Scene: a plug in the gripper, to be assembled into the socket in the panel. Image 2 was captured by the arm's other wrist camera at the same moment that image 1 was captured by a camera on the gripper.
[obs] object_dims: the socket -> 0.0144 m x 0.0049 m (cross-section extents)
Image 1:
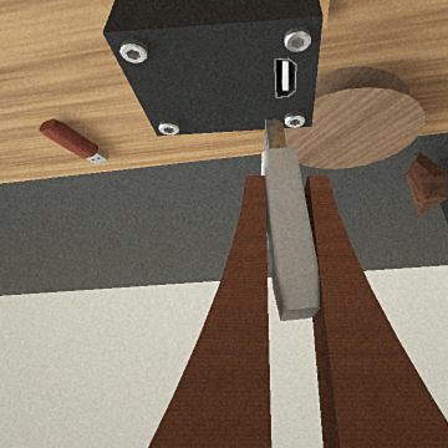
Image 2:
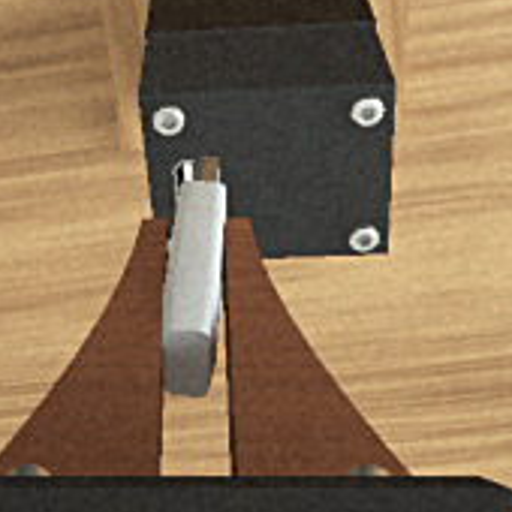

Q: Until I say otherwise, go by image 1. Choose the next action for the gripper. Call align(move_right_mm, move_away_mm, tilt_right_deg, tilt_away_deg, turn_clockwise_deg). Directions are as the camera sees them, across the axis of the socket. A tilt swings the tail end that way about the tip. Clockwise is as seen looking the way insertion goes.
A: align(4.6, -9.0, -3, 0, -4)
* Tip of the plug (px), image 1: [273, 133]
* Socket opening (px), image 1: [285, 78]
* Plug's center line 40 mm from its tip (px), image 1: [298, 307]
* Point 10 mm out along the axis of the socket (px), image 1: [288, 109]
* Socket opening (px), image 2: [189, 189]
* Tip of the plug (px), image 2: [206, 185]
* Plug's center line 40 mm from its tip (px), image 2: [187, 357]
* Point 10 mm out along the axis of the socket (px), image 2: [187, 221]
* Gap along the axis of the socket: 10.9 mm
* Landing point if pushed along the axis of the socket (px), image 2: [206, 151]
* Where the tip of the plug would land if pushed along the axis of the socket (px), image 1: [270, 101]
